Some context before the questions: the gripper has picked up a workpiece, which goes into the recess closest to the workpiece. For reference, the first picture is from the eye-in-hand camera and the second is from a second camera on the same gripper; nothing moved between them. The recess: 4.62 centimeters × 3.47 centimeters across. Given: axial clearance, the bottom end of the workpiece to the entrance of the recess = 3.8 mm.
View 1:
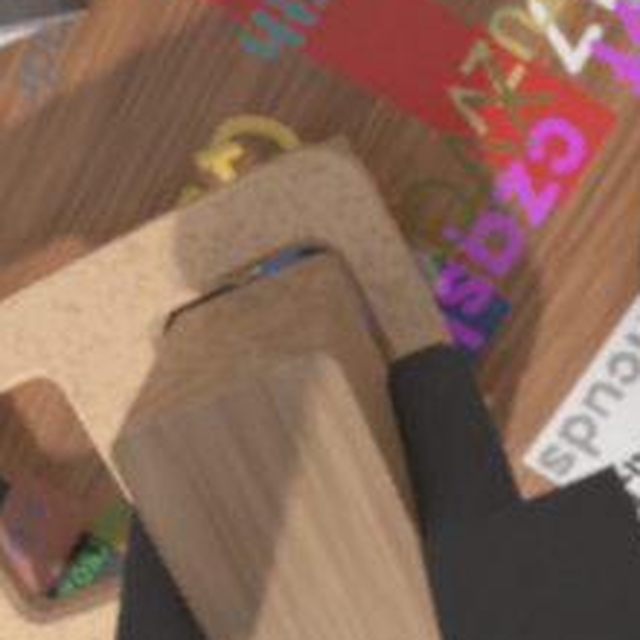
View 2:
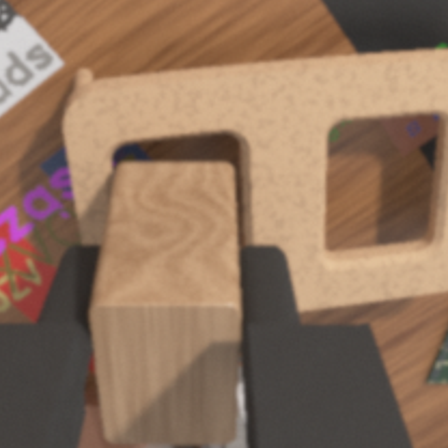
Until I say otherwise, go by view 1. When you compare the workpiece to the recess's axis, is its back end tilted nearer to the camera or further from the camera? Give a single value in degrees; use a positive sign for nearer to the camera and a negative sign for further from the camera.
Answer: +5

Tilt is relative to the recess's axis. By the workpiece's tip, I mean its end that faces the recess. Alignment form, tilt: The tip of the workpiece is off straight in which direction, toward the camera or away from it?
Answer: The tip is off straight by 5° away from the camera.

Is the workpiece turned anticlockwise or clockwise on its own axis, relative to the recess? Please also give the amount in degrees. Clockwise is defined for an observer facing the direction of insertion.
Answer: clockwise, 3°

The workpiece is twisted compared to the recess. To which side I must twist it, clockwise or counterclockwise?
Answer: Counterclockwise

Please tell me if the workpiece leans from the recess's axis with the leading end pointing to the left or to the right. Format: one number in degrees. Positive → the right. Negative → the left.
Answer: -5

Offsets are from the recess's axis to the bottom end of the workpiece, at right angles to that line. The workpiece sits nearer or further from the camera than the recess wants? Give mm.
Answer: Nearer, 2.6 mm.

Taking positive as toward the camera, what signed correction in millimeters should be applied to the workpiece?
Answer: -2.6 mm
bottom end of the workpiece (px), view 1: [300, 391]
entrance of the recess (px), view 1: [296, 395]
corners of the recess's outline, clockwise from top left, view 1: [150, 321], [323, 238], [441, 467], [271, 534]
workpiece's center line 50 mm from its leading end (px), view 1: [288, 516]
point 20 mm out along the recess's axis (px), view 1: [278, 443]
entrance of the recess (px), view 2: [182, 216]
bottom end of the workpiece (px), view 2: [176, 229]
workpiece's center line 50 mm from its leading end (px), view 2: [168, 355]
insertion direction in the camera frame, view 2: [-0.13, -0.57, 0.81]
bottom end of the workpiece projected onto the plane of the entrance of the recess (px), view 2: [174, 222]
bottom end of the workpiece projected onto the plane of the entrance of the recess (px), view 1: [303, 383]
